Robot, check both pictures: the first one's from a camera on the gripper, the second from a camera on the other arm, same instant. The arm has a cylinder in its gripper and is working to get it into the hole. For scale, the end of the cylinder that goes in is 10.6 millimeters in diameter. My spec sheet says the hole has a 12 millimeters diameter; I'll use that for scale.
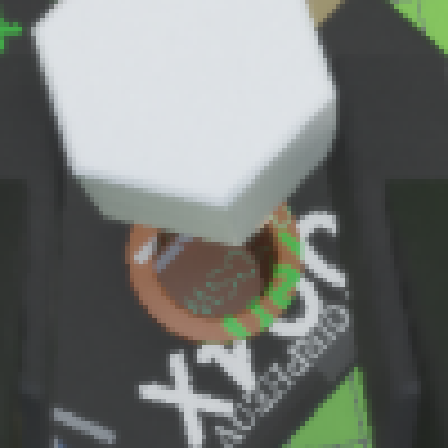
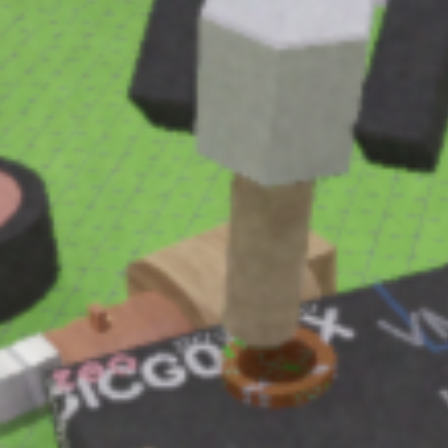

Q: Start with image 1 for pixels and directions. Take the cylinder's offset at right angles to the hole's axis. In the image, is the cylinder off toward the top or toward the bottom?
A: Top
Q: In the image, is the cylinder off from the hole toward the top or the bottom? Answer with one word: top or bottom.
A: top
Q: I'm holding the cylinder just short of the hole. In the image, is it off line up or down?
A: up
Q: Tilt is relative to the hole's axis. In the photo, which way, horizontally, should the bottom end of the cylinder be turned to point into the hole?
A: Left
